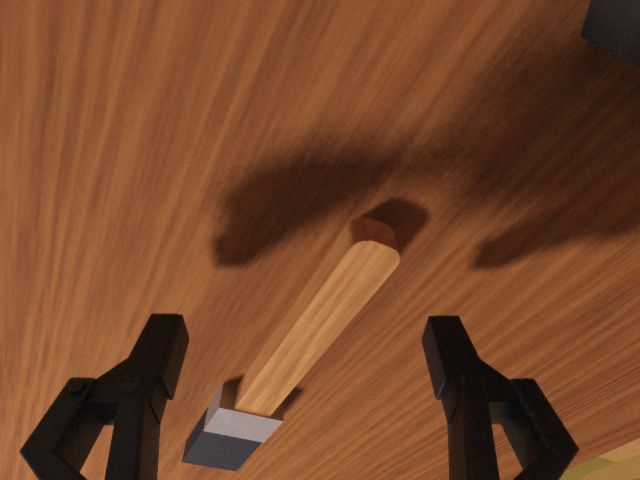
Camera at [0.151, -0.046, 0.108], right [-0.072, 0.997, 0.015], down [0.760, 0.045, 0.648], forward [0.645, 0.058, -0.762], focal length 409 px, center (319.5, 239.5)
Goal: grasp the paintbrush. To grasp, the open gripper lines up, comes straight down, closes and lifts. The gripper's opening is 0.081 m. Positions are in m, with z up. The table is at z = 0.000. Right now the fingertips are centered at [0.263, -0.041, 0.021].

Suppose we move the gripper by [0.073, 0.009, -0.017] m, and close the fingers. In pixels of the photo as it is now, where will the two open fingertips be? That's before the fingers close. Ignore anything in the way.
[235, 393] and [401, 393]

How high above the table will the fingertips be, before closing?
0.005 m

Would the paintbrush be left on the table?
Yes
